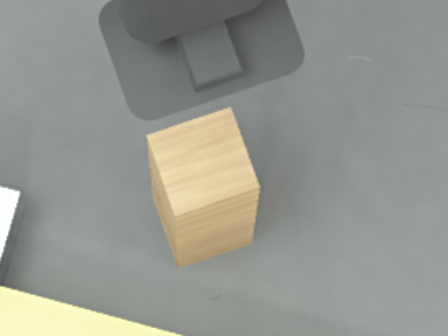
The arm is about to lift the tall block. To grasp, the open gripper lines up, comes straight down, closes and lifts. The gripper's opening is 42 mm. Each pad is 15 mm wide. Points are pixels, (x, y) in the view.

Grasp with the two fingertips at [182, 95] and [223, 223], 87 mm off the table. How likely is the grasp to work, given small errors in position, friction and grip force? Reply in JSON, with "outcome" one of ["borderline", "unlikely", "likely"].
{"outcome": "borderline"}
